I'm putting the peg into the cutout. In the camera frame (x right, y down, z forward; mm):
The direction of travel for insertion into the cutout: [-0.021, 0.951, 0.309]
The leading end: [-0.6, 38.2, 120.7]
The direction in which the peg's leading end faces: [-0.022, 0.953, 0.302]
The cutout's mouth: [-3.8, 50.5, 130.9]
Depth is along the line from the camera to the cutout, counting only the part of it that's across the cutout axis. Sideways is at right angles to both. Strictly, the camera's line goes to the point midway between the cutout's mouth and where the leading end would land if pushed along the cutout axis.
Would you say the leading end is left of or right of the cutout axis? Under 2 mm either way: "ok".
right

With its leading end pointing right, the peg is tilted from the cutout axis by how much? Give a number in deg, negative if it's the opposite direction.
0

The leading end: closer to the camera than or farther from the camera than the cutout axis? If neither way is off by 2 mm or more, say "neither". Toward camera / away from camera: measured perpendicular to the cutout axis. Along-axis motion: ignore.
closer
